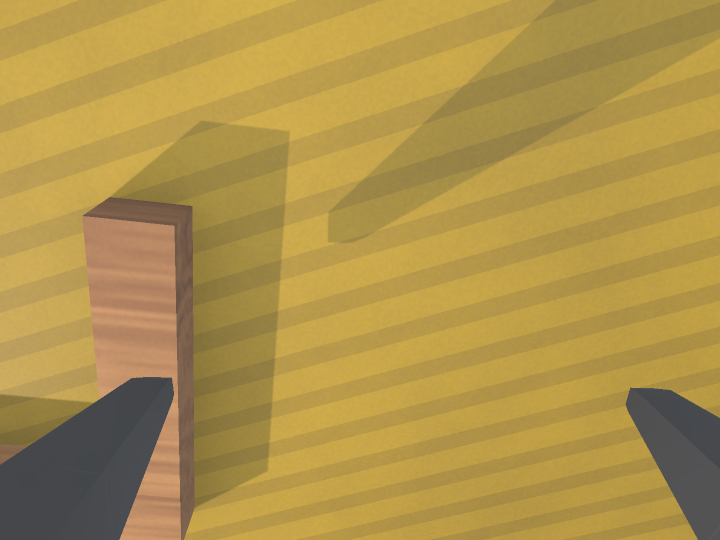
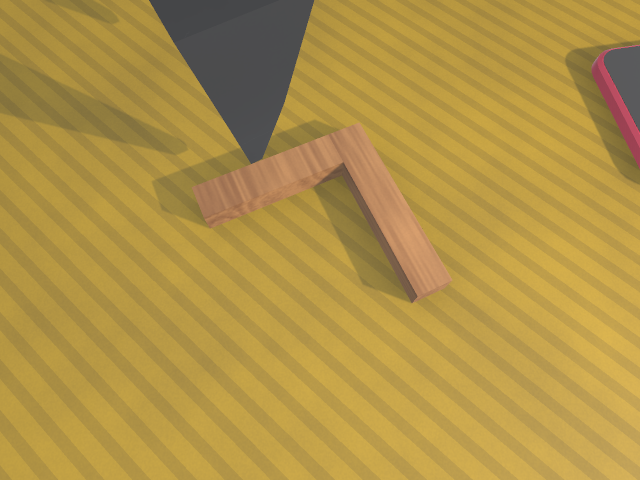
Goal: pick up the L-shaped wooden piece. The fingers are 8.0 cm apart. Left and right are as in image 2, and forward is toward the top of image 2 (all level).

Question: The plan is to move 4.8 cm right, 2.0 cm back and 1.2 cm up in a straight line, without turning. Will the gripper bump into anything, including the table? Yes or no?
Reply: No
